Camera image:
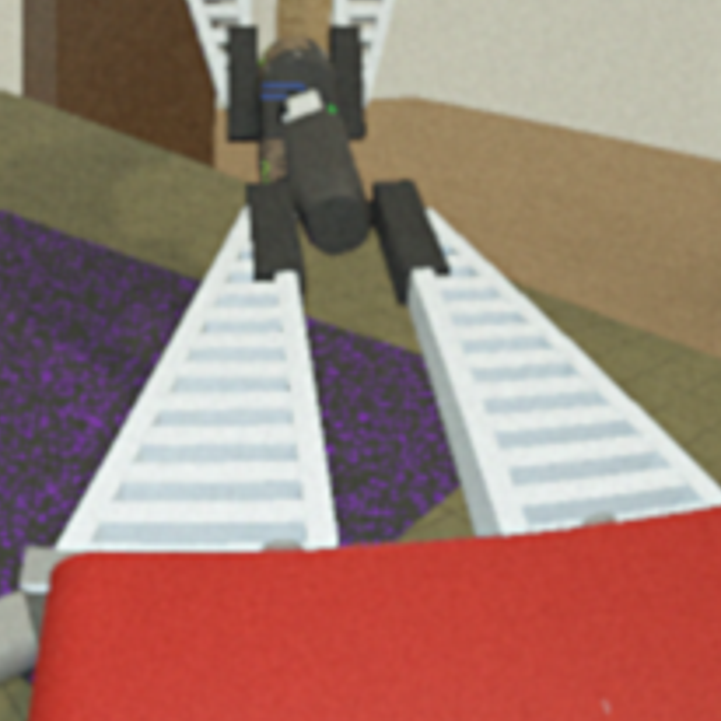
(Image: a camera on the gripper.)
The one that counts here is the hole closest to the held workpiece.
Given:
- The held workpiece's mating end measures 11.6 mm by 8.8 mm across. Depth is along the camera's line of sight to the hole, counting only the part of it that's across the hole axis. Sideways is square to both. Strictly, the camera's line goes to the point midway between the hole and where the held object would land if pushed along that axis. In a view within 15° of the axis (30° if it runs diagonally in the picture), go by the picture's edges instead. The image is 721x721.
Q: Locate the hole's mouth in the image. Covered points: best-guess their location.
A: (301, 113)
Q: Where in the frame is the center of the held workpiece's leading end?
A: (309, 116)
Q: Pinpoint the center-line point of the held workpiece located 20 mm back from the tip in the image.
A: (319, 155)
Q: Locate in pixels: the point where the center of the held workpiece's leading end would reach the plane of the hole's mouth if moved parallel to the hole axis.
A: (301, 96)
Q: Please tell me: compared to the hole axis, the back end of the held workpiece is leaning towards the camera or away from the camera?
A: away
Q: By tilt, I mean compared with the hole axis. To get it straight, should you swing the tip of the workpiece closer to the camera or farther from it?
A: farther
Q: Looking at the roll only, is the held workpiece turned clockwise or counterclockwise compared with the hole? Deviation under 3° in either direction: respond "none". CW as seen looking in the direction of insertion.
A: counterclockwise
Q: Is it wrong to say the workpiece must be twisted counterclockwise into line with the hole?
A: Yes
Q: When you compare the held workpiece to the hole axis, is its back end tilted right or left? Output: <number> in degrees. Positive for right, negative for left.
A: -2.2
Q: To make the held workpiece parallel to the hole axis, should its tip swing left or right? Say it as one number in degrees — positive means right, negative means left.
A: -2.2
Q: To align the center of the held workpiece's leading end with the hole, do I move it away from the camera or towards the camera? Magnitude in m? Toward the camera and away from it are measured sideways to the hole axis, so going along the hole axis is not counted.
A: 0.0042 m away
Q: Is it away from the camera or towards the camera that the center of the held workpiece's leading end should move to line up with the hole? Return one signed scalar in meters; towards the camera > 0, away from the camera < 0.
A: -0.0042
